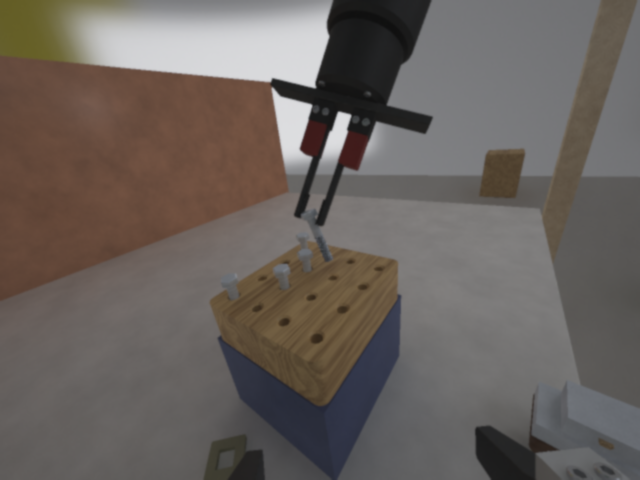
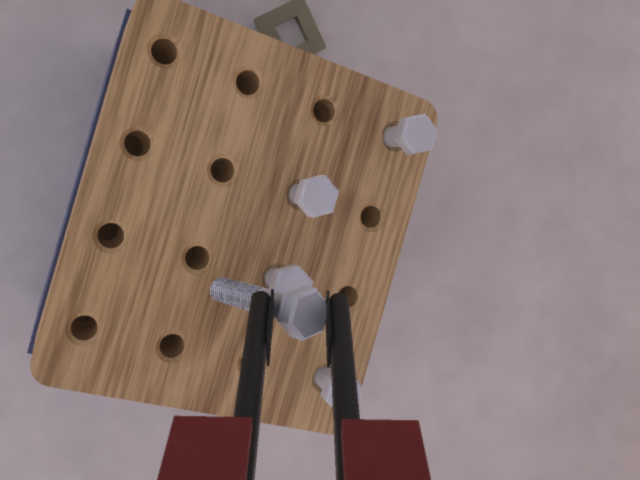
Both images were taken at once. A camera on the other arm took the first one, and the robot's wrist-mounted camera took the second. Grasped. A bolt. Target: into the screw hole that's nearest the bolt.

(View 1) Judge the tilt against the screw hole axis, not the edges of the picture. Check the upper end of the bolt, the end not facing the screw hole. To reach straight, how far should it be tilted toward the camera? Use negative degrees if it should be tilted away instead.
6°
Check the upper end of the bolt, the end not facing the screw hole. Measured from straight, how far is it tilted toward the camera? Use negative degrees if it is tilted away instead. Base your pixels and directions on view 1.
-6°
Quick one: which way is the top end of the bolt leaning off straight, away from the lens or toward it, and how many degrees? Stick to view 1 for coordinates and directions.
Away from the lens, 6°
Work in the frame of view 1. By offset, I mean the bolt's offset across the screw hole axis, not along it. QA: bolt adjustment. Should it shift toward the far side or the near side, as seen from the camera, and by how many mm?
Near side, 9.9 mm
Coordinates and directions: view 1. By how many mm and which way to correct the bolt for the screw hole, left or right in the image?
1.5 mm right
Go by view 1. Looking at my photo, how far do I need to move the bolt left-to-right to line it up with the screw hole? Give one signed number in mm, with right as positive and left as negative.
+1.5 mm
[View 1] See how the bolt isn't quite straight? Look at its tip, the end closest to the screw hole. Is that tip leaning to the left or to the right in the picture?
Right
